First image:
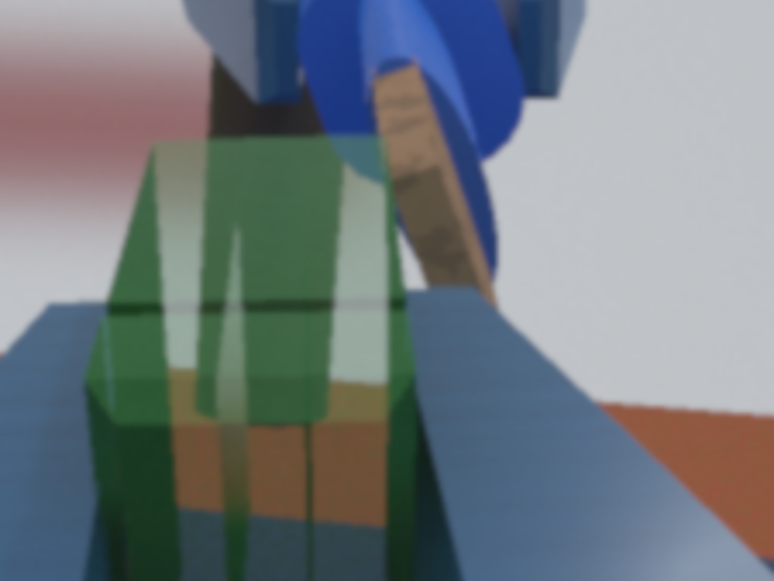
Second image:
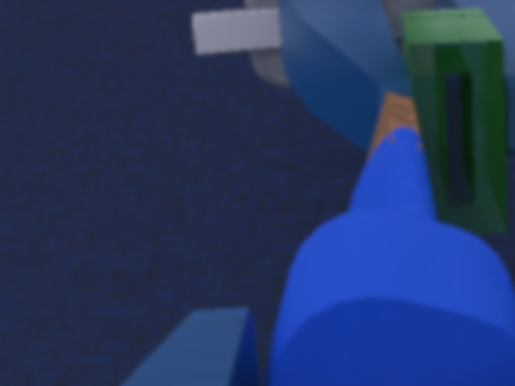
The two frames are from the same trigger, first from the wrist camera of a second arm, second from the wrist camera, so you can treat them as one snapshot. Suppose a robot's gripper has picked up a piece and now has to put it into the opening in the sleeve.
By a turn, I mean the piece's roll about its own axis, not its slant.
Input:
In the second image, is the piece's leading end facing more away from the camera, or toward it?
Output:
Away
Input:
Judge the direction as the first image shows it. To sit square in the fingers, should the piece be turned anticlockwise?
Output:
No
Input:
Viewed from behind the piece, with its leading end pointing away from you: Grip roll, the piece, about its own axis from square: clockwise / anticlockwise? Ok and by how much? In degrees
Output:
Clockwise, 19°
